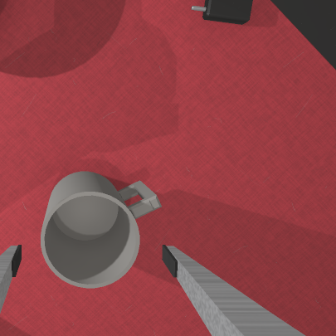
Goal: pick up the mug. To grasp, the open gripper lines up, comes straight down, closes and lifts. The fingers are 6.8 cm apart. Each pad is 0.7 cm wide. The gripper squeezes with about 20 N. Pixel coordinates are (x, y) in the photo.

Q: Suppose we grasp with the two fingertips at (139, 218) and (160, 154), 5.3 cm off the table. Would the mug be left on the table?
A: Yes.
